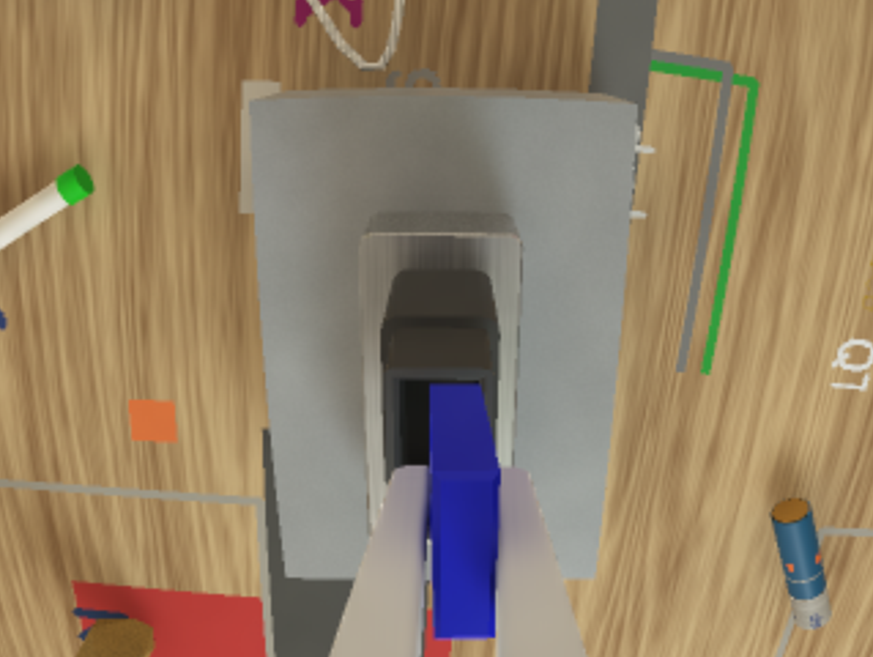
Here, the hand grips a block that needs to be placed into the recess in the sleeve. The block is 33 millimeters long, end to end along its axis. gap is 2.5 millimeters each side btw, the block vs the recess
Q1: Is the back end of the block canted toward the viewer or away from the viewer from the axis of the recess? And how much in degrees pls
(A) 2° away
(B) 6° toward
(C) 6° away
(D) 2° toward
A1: B
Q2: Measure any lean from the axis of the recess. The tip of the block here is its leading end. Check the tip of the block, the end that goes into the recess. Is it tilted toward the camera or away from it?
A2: Away from it
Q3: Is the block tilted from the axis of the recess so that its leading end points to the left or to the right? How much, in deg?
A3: left, 2°
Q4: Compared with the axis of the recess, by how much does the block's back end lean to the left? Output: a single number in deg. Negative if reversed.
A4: -2
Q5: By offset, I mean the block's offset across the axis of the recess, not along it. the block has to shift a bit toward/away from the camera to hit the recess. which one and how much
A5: away, 5.9 mm
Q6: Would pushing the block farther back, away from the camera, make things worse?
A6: No
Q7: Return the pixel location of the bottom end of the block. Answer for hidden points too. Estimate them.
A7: (453, 452)
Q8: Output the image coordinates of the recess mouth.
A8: (438, 458)
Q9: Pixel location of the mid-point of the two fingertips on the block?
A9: (461, 478)
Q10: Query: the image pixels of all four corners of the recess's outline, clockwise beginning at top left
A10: (398, 381), (479, 382), (475, 528), (402, 527)
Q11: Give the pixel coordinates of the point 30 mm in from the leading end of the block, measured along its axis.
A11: (464, 551)
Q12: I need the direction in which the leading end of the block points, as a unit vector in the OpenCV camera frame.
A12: [-0.06, -0.37, 0.93]
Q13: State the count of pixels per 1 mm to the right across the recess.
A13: 6.5
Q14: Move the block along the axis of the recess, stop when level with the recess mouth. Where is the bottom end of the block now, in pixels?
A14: (453, 423)
